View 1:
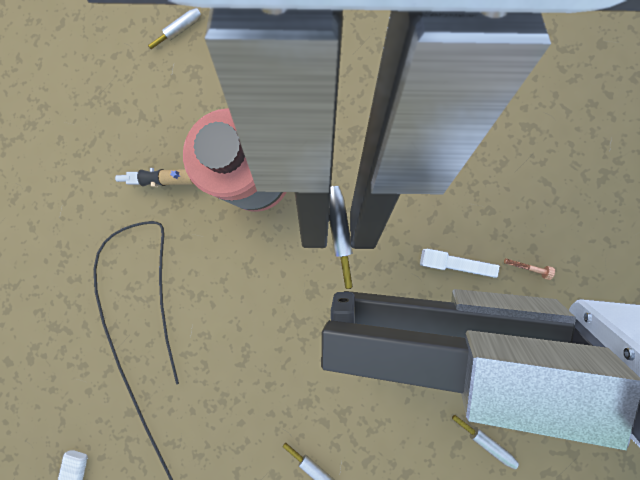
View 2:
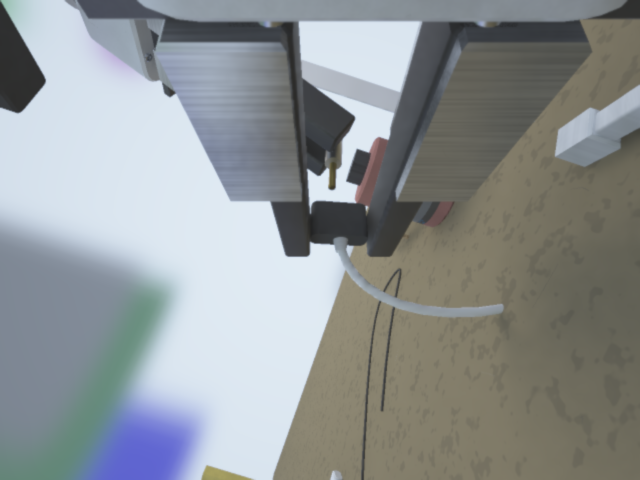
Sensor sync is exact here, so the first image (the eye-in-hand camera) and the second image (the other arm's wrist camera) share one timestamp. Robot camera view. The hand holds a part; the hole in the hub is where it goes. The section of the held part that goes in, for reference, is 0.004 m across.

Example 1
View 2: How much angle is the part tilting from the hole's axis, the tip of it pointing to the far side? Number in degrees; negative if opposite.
-8.6
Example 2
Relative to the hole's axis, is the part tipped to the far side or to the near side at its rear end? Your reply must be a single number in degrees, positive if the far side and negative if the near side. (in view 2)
+8.6
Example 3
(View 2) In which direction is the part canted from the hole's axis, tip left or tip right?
left
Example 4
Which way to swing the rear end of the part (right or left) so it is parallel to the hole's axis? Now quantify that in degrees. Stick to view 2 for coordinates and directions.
3.5° left
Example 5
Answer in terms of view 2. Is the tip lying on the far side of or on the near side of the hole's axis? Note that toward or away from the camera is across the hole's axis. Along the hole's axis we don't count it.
near side
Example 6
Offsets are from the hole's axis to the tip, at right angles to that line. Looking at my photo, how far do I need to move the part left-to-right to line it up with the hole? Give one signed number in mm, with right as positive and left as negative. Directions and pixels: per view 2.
+3.6 mm
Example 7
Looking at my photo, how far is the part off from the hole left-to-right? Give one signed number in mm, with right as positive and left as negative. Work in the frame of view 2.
-3.6 mm
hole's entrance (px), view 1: (343, 300)
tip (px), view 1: (349, 288)
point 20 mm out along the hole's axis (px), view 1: (342, 264)
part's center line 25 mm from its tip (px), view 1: (341, 241)
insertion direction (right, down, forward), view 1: [0.04, 0.98, 0.22]
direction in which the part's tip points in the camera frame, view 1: [0.16, 0.98, 0.11]
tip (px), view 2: (331, 188)
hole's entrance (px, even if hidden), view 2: (339, 206)
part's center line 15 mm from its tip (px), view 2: (333, 167)
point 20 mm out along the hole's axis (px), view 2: (338, 174)
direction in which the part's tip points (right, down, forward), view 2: [-0.06, 0.83, -0.55]
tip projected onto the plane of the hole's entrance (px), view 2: (332, 202)
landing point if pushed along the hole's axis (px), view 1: (349, 303)
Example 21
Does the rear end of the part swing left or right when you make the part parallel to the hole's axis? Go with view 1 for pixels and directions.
right
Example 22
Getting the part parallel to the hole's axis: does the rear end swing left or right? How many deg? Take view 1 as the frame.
7.5° right
